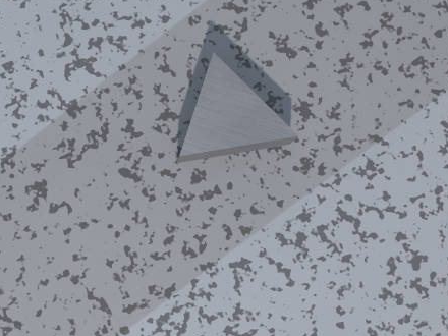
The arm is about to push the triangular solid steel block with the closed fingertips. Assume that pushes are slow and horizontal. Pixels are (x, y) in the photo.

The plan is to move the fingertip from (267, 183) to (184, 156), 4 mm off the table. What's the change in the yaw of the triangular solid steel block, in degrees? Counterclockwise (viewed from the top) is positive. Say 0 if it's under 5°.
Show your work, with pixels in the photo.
In the photo, it goes mostly left.
The center of mass is at (227, 118).
The push's line passes below the center of mass.
Pushing left, below the center of mass, turns it clockwise.
Answer: -19
